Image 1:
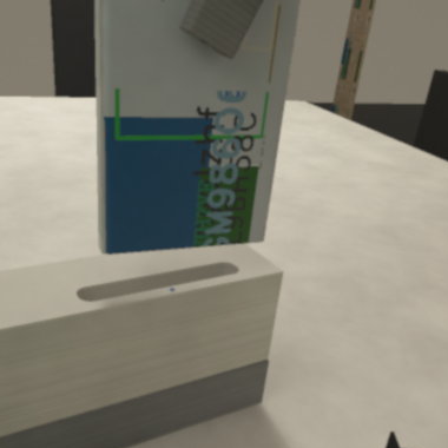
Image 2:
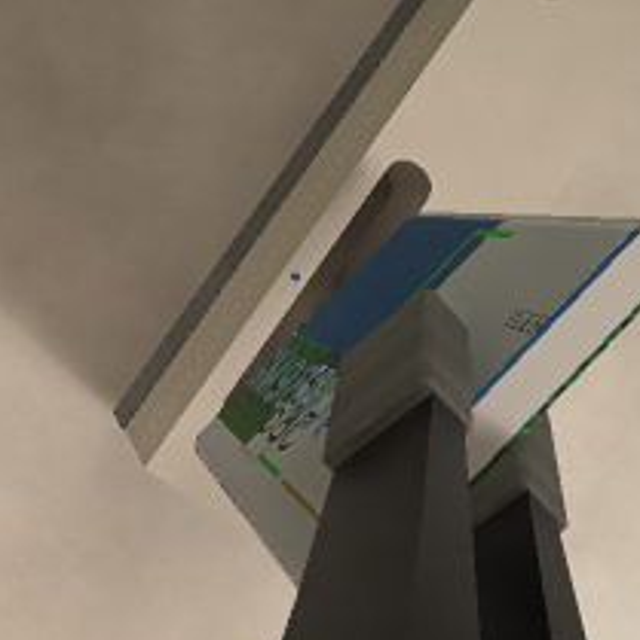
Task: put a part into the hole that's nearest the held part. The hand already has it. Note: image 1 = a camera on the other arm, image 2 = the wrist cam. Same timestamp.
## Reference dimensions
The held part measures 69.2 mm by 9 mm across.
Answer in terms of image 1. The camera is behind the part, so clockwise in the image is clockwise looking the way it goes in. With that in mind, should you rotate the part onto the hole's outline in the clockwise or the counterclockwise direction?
Rotate it in the counterclockwise direction.

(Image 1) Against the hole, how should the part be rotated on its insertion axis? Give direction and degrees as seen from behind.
Anticlockwise 9°

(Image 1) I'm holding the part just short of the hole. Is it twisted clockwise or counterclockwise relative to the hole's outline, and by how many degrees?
Clockwise, 9 degrees.

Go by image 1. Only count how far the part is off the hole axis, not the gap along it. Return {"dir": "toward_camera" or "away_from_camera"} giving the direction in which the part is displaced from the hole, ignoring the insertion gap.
{"dir": "away_from_camera"}

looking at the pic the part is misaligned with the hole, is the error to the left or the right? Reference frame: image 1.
to the right

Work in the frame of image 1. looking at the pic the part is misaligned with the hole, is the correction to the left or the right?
to the left

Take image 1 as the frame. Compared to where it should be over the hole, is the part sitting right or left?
right
